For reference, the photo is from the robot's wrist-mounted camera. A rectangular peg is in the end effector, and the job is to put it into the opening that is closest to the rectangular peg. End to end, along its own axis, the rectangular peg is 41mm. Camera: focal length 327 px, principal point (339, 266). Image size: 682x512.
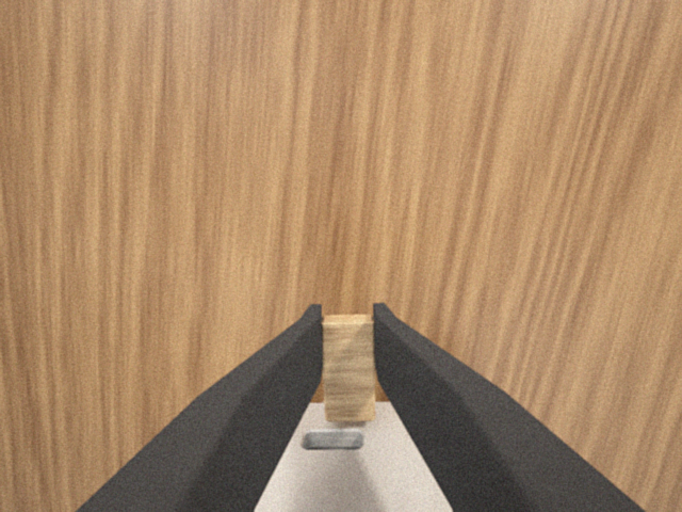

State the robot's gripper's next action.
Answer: Twist the rectangular peg 2° clockwise, as seen from its rear end. Shift the rectangular peg 7.0 mm left and 6.4 mm toward the camera. Then slide it straight in.
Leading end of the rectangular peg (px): (350, 417)
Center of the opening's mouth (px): (332, 439)
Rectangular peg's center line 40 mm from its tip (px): (347, 318)
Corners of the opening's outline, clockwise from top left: (305, 430), (362, 429), (362, 448), (301, 448)
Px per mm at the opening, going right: 2.7
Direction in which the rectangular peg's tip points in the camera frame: [0.03, 0.98, 0.18]
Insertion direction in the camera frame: [0.05, 0.98, 0.17]
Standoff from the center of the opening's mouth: 3.8 mm
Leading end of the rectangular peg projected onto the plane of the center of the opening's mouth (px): (350, 426)
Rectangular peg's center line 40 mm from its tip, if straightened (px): (345, 318)
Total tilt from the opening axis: 1°
